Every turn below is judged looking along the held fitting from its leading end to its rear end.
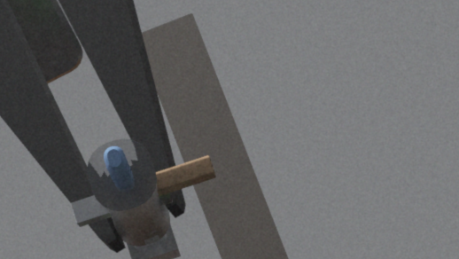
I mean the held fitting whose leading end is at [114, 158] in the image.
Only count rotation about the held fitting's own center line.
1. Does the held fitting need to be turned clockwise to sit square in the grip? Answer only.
No
